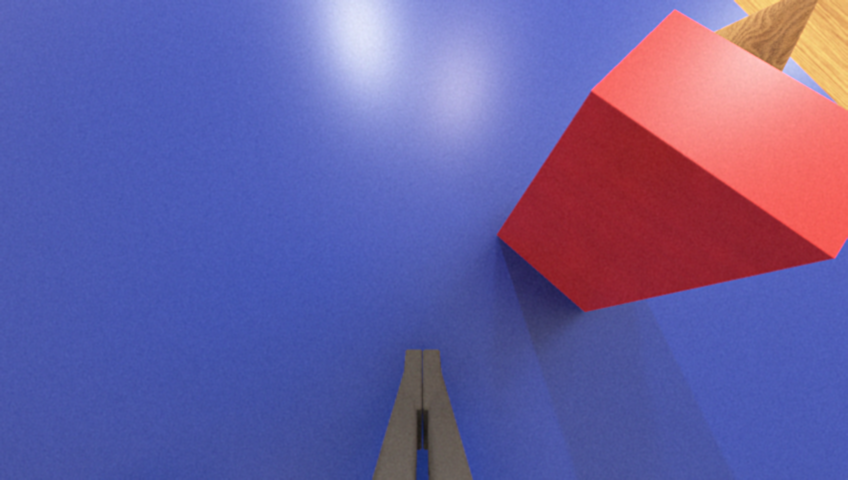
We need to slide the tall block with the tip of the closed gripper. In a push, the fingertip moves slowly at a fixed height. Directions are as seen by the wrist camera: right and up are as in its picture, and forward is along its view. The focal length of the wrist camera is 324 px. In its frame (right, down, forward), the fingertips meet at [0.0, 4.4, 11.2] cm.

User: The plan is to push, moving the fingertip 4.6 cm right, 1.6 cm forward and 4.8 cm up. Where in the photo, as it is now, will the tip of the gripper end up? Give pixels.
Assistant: [539, 229]

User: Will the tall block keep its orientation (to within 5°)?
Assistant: No
